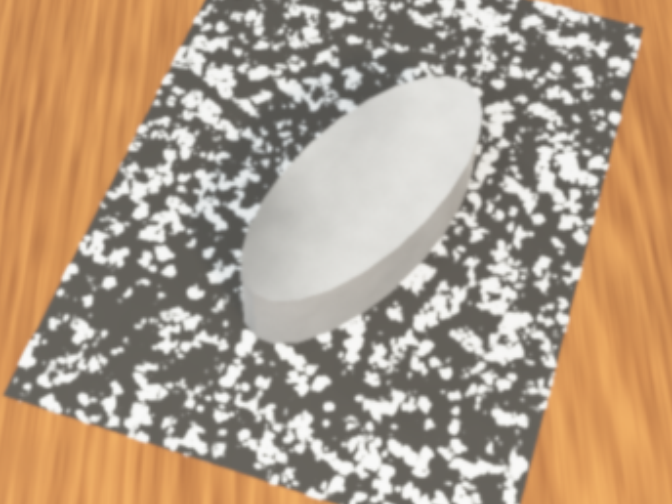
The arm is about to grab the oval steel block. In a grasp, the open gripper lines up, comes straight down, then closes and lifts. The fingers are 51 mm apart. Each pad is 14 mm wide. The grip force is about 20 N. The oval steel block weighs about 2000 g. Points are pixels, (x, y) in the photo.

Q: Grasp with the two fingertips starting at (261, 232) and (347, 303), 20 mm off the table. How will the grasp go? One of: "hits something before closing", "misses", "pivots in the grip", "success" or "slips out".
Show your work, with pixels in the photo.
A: Way in: a finger hits the oval steel block at (253, 219).
Answer: hits something before closing
